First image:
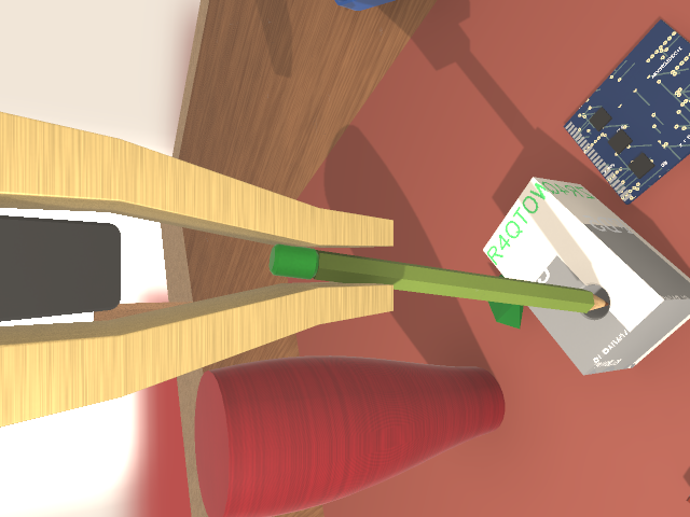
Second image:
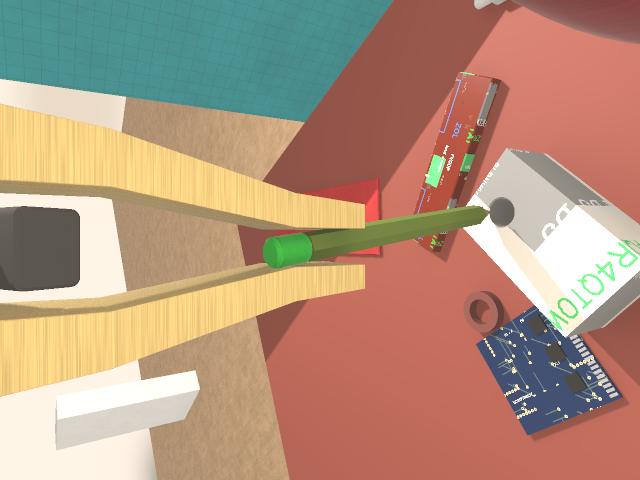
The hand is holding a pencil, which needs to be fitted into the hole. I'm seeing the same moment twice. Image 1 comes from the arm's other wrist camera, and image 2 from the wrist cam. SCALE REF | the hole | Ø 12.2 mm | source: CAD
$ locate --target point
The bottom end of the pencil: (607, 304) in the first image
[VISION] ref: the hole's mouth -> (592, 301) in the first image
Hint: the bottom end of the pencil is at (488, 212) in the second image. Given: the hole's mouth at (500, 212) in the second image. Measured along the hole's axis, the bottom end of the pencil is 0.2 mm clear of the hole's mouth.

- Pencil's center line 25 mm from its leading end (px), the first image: (551, 296)
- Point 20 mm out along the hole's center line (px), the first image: (555, 302)
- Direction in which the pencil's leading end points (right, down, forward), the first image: [0.93, 0.13, 0.34]
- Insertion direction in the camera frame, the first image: [0.87, 0.02, 0.49]
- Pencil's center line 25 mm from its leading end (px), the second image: (459, 217)
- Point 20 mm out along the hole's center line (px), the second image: (470, 212)
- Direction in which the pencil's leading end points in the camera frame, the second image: [0.74, -0.13, 0.66]
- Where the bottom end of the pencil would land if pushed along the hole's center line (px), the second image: (489, 212)
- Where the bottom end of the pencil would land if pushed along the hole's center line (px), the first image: (608, 304)
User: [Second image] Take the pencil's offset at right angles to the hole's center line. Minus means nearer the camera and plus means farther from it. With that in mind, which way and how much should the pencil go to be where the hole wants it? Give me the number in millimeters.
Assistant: -5.7 mm
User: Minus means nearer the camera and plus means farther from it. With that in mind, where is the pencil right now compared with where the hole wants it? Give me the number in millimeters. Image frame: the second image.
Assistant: +5.7 mm
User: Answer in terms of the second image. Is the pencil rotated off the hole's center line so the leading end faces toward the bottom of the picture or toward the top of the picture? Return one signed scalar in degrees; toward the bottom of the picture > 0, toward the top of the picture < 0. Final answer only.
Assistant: -6
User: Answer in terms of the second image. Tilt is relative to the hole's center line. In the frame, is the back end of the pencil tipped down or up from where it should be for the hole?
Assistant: down
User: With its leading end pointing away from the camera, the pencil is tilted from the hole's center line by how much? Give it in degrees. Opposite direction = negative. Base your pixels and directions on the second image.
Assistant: 10
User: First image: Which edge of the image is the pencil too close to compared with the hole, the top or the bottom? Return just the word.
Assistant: bottom
